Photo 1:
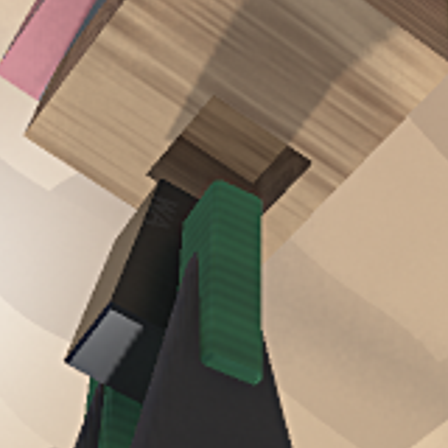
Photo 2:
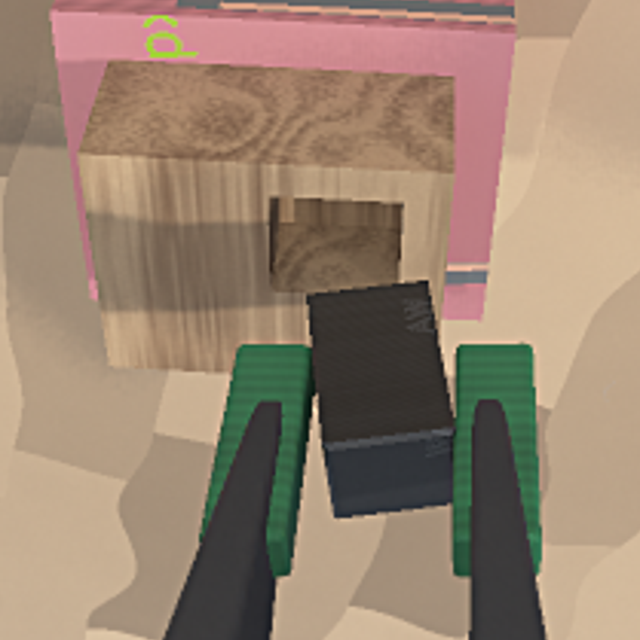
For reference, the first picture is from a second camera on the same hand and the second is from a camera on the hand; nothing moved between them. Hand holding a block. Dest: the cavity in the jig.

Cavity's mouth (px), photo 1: [228, 168]
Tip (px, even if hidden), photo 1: [185, 233]
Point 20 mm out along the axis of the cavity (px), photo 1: [209, 251]
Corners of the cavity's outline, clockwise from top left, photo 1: [213, 94], [313, 162], [242, 237], [145, 174]
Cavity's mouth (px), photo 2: [334, 248]
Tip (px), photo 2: [370, 324]
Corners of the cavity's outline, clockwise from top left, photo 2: [267, 195], [403, 203], [398, 298], [270, 291]
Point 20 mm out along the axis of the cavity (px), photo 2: [324, 358]
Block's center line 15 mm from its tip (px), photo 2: [383, 414]
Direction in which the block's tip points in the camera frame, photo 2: [-0.16, -0.66, 0.73]
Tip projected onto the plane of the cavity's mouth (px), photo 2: [374, 260]
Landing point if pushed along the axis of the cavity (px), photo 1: [198, 185]
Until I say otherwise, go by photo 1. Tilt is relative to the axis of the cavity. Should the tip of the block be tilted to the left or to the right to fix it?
The tip should be tilted to the left.
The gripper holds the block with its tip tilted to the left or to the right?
The tip is tilted to the right.
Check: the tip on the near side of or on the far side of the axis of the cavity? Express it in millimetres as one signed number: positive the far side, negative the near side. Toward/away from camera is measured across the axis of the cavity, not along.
4
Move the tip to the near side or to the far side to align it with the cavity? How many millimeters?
4 mm to the near side
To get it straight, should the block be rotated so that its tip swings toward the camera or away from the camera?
Away from the camera
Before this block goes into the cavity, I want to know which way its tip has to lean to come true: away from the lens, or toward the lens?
Away from the lens
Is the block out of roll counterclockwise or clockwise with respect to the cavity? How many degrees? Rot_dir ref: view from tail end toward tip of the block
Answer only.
5° counterclockwise
